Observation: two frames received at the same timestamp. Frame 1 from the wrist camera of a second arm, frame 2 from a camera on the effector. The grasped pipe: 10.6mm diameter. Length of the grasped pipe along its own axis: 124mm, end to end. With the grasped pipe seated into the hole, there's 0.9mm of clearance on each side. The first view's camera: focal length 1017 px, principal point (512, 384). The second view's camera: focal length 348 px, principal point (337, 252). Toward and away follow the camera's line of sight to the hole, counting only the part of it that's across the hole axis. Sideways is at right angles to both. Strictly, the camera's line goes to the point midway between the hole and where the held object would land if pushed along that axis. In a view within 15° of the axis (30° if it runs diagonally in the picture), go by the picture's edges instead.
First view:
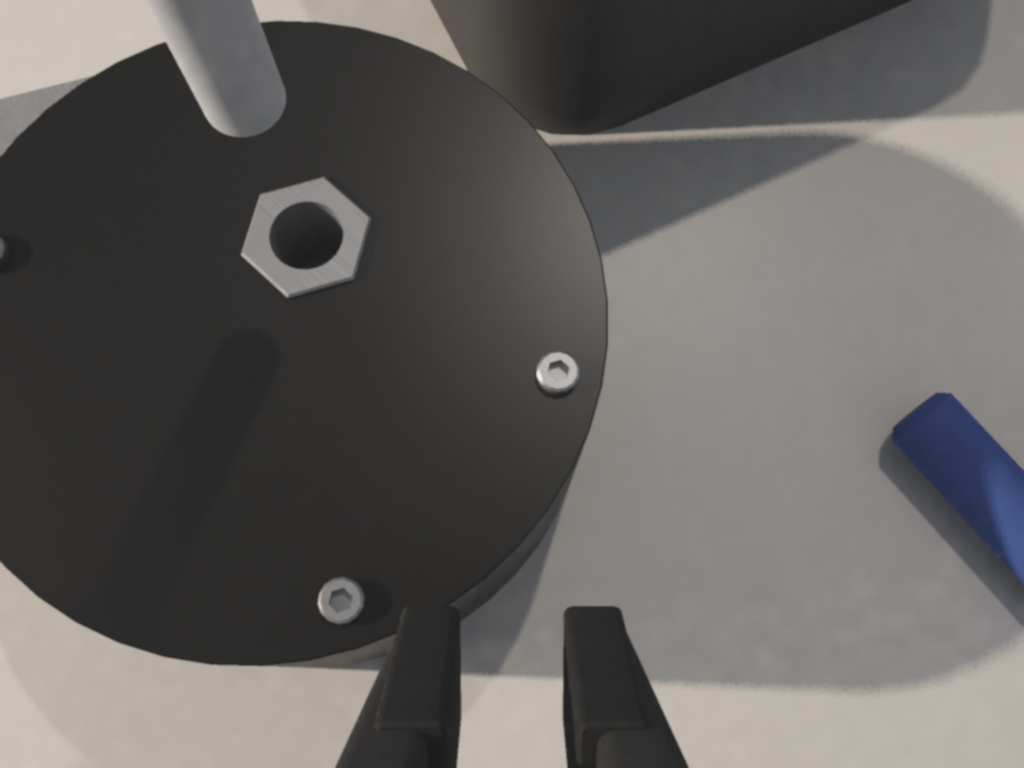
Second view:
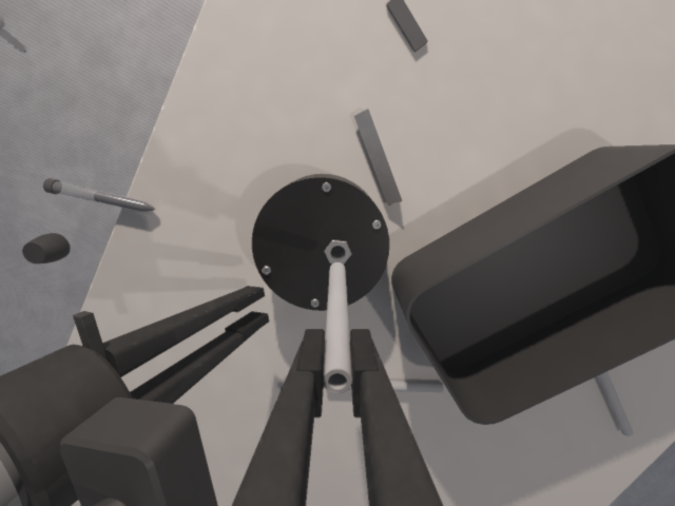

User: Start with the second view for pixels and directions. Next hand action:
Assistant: It's lined up and straight, so push it straight in.
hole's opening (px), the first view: (306, 235)
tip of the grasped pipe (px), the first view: (244, 100)
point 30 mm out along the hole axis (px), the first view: (267, 146)
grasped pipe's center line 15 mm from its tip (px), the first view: (212, 28)
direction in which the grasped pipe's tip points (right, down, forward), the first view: [-0.01, 0.27, 0.96]
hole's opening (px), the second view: (337, 252)
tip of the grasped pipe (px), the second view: (337, 269)
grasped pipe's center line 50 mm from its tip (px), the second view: (337, 298)
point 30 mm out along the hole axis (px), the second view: (338, 264)
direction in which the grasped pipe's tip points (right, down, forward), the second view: [0.00, -0.27, 0.96]
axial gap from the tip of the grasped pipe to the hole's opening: 42.7 mm
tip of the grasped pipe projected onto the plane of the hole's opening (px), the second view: (337, 252)
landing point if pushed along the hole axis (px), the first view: (305, 237)
